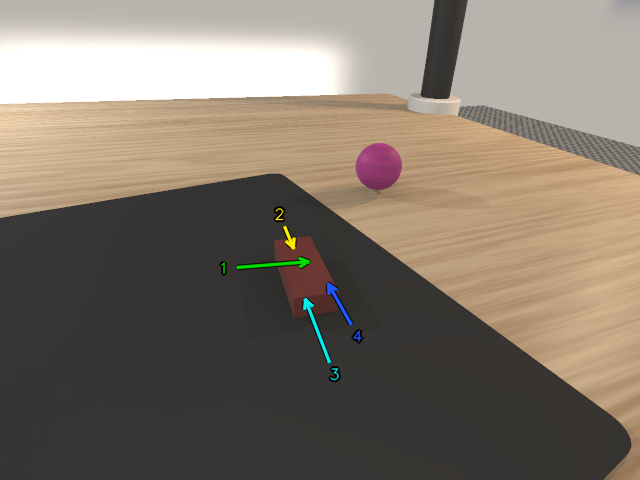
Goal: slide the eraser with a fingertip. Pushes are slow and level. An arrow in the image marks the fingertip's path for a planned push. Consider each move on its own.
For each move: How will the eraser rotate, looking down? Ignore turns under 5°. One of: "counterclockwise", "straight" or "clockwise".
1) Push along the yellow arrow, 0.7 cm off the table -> straight
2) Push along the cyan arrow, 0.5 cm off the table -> straight
